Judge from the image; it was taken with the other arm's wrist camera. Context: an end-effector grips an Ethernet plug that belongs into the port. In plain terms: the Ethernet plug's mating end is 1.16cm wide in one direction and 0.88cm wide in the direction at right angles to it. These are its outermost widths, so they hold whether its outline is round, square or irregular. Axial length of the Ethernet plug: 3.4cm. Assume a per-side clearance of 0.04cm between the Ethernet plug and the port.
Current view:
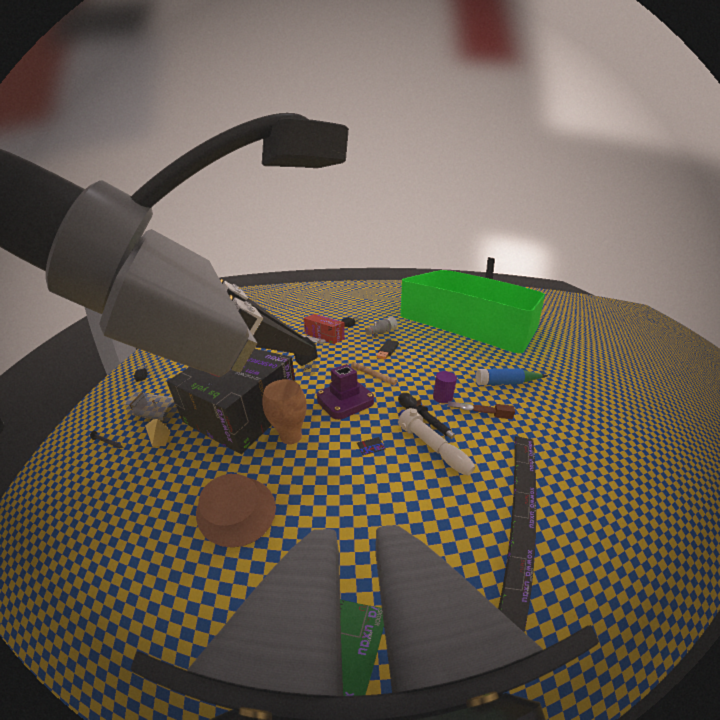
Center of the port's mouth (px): (343, 370)
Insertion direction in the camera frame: [0.01, 0.88, 0.47]
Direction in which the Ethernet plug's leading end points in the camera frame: [0.05, 0.75, 0.66]
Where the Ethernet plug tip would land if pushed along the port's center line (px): (310, 380)
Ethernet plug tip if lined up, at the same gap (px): (343, 362)
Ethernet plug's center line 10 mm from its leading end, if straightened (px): (308, 361)
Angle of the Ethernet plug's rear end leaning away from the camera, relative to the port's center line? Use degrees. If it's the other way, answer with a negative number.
-12
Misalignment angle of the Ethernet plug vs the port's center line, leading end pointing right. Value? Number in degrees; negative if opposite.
4
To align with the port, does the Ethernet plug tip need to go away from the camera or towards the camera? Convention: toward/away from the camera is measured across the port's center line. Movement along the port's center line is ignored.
Away
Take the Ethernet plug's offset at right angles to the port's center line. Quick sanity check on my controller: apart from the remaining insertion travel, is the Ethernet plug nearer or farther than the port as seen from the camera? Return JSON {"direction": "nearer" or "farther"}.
{"direction": "nearer"}
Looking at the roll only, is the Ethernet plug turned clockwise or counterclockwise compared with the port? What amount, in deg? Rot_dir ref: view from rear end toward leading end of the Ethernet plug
Unclear from this view: somewhere between 16 deg clockwise and 20 deg counterclockwise. A closer look or another angle would help.
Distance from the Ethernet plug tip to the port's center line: 34 mm
